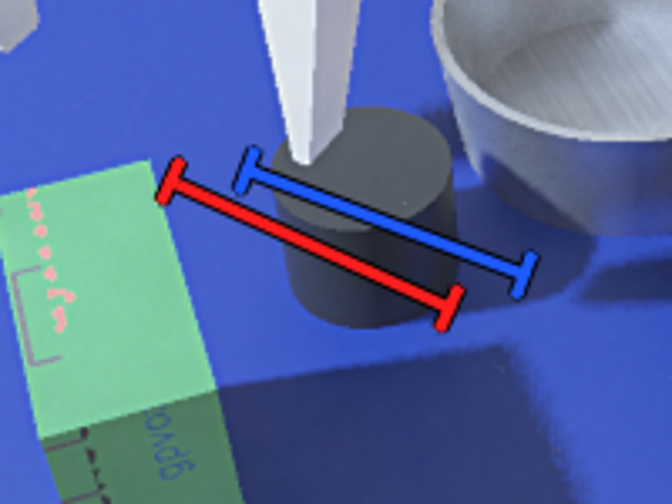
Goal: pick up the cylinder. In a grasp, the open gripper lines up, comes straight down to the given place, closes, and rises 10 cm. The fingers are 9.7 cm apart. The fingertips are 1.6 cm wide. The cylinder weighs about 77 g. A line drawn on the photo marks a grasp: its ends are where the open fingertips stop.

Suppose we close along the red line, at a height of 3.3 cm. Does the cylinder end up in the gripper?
No
